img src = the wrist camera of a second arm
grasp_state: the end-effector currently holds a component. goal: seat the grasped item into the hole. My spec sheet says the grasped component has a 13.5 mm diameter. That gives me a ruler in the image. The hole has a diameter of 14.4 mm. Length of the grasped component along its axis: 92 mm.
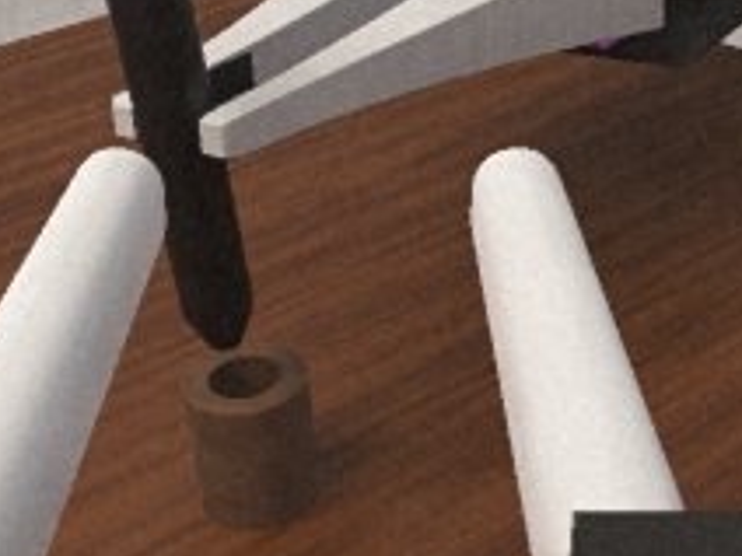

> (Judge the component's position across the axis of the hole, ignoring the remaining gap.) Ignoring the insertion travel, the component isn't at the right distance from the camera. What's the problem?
It's too close to the camera.

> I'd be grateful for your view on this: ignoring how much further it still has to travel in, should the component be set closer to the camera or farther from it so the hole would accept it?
farther

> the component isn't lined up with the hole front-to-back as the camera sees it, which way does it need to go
back, away from the camera

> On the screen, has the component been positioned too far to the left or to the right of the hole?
It has been positioned too far to the left.

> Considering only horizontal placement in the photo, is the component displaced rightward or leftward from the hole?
It's displaced leftward.

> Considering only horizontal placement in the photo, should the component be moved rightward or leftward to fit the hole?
It should be moved rightward.

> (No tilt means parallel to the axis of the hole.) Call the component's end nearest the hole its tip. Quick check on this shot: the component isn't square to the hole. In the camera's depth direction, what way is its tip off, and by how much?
Away from the camera, 4°

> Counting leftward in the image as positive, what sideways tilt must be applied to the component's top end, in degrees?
-3°

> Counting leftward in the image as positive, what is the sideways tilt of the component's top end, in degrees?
3°
